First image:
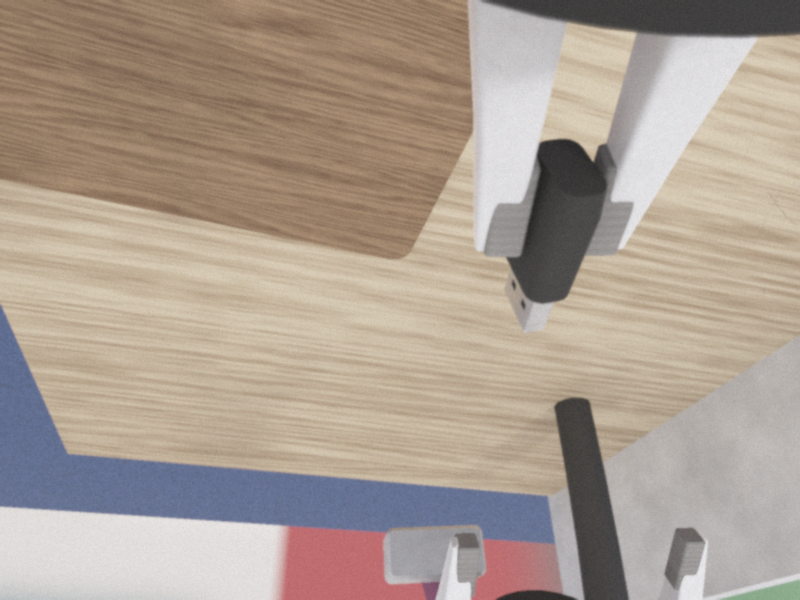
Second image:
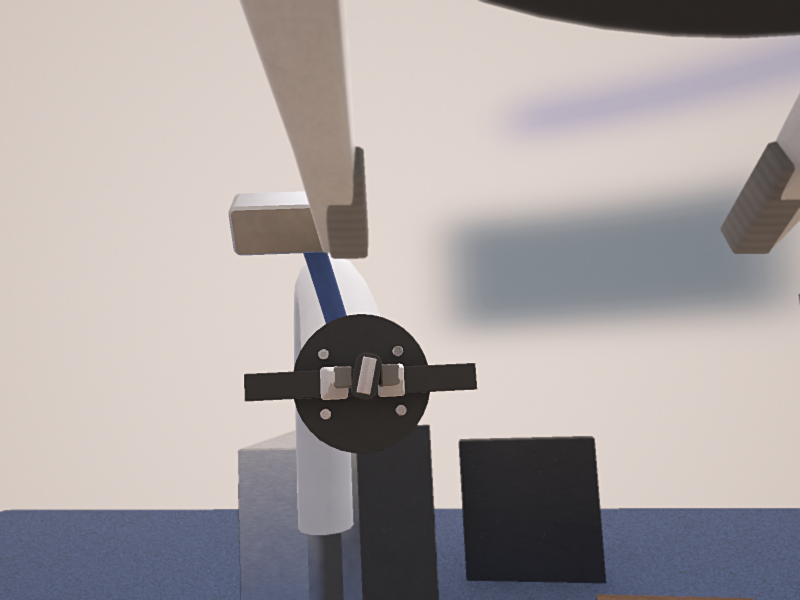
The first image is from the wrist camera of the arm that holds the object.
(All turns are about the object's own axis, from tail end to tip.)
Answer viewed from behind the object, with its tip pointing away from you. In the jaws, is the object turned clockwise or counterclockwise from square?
counterclockwise
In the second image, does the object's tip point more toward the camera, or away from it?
toward
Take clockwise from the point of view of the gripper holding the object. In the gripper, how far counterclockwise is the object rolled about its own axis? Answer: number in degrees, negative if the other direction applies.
13
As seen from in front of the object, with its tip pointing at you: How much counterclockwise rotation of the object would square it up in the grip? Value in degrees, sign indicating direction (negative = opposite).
13
